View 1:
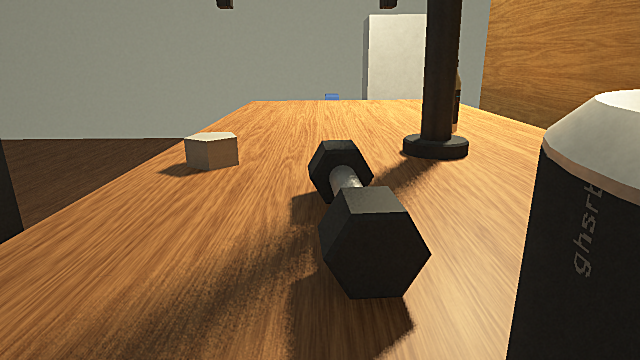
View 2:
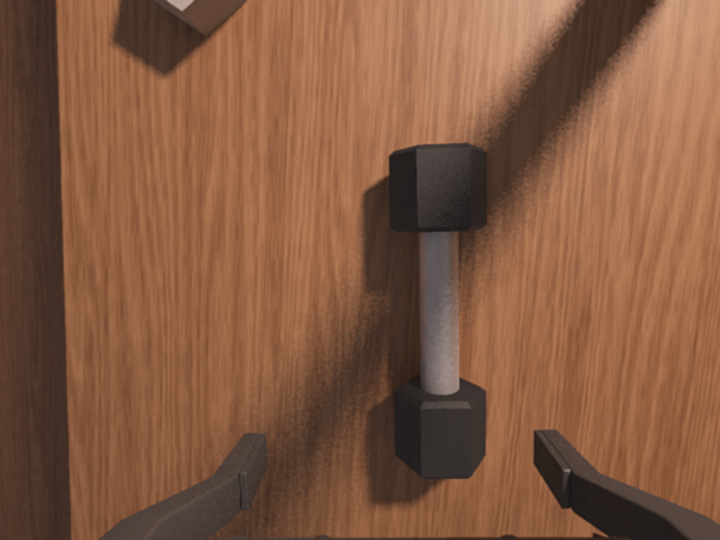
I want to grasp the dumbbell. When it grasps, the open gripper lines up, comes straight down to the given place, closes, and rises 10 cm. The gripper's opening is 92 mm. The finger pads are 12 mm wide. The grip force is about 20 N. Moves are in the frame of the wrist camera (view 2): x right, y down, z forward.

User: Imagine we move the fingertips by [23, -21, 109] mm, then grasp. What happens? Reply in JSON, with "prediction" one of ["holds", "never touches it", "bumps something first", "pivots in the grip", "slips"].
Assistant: {"prediction": "never touches it"}
